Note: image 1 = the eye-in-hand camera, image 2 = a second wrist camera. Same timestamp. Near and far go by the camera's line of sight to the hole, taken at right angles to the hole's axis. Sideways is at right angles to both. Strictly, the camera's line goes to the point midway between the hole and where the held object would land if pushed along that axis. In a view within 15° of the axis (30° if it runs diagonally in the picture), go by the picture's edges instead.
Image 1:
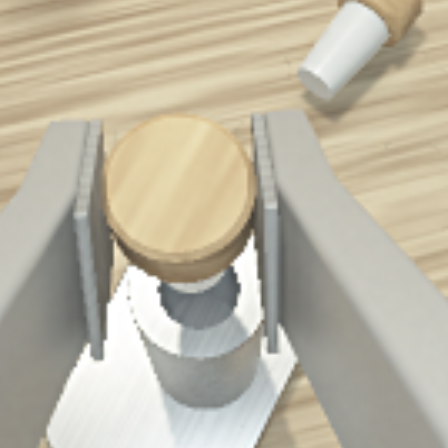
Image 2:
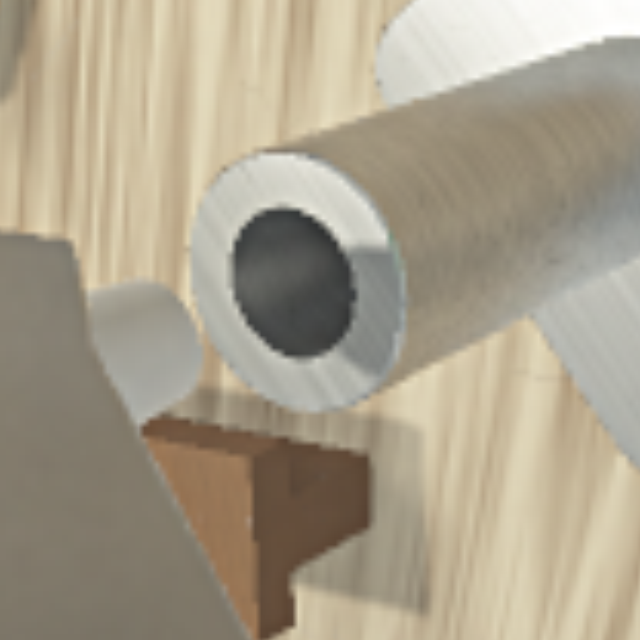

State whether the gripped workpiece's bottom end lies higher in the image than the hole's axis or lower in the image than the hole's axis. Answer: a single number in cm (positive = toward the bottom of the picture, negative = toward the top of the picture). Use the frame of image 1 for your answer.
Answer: 0.0
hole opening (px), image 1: [199, 289]
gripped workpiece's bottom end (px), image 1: [191, 258]
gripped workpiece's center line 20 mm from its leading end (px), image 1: [184, 221]
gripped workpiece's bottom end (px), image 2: [151, 341]
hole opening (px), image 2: [291, 283]
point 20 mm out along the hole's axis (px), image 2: [153, 339]
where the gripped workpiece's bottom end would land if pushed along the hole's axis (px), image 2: [285, 287]
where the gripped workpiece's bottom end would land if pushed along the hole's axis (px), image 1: [195, 286]
